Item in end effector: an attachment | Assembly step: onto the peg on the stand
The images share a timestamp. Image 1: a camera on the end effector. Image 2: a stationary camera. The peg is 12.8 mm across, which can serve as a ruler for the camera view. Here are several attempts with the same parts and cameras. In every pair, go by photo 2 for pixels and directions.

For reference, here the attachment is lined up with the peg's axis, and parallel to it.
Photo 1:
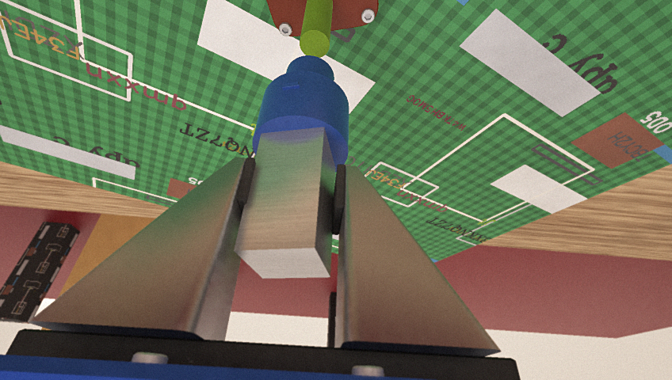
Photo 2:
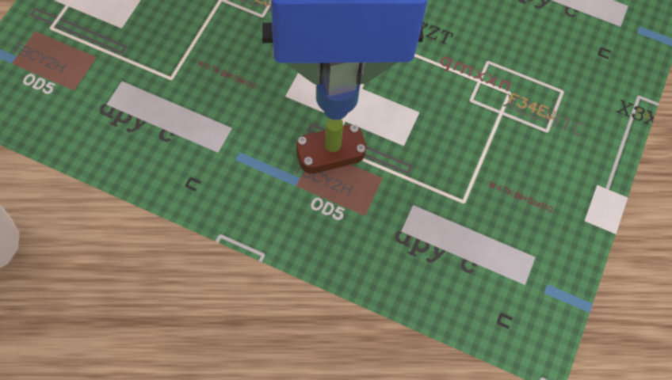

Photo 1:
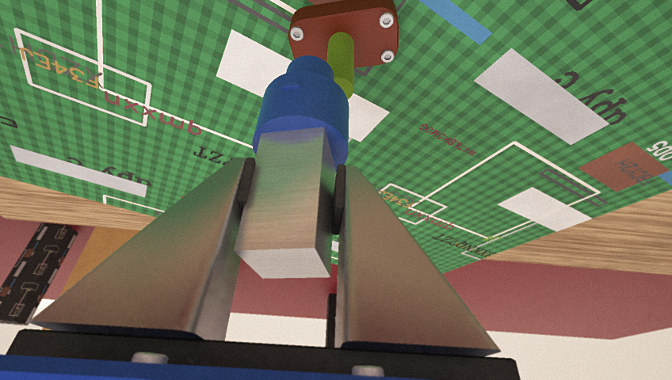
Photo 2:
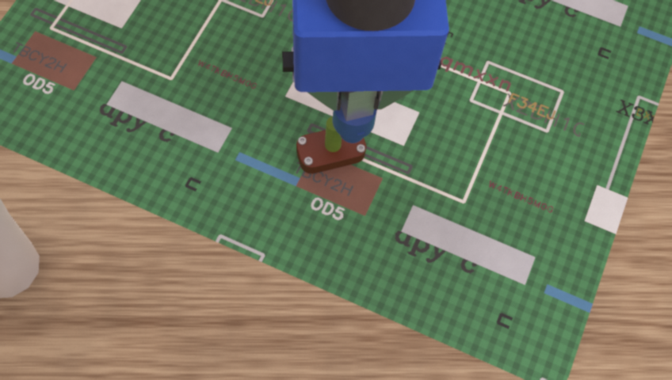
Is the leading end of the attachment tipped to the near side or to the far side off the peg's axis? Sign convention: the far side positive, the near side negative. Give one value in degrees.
0
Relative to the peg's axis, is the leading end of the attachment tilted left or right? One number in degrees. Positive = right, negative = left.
0
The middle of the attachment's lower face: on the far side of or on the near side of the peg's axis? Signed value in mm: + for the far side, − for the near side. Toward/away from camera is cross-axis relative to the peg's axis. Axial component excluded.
-11
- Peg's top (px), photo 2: (334,123)
